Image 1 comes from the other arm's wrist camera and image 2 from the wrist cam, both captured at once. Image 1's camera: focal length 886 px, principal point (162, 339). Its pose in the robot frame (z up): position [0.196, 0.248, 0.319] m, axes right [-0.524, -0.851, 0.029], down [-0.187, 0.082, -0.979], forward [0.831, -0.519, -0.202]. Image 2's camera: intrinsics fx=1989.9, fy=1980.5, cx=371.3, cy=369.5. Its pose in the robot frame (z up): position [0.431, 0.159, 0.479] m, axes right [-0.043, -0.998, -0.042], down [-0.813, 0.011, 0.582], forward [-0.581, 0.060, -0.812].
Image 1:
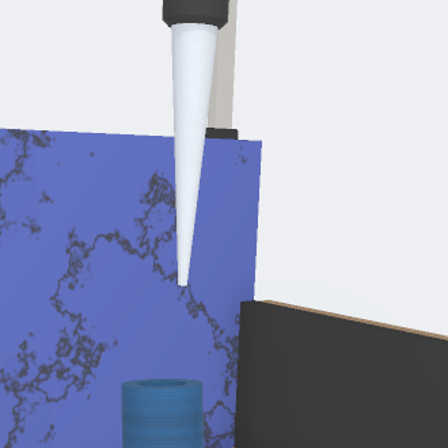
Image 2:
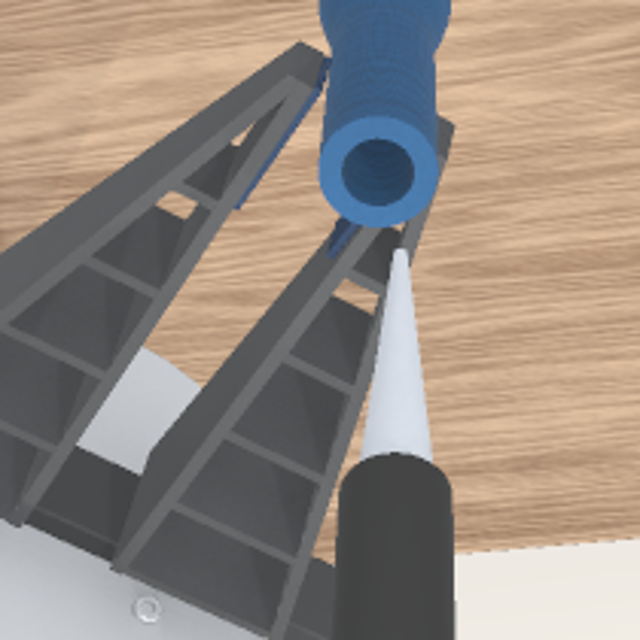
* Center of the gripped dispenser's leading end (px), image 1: (182, 284)
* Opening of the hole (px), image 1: (162, 383)
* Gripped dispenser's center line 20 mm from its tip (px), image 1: (188, 161)
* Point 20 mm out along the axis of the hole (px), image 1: (160, 263)
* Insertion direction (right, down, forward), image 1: [0.01, 1.00, 0.08]
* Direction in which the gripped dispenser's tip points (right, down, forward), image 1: [-0.04, 0.98, 0.19]
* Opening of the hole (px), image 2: (378, 172)
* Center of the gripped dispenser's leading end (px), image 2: (400, 254)
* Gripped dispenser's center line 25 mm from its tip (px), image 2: (397, 390)
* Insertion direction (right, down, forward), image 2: [0.02, -0.47, 0.88]
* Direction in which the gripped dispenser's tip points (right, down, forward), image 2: [0.02, -0.58, 0.82]
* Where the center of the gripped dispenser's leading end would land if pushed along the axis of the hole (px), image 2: (401, 194)
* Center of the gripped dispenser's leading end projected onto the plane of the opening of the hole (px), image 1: (183, 383)

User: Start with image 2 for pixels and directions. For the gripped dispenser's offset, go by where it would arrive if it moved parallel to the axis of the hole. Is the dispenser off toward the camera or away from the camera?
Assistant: away from the camera

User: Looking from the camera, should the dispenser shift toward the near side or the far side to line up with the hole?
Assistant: Near side

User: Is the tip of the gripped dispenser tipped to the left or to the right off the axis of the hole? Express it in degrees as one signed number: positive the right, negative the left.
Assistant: 0

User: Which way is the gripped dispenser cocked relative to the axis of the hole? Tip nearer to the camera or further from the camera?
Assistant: Nearer

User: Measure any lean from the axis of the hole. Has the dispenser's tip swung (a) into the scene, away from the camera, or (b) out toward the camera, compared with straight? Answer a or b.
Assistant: b

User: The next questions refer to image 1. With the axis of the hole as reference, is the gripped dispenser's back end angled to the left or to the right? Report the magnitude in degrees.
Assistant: Right, 3°

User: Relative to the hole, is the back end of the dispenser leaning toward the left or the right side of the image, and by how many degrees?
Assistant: Toward the right side, 3 degrees
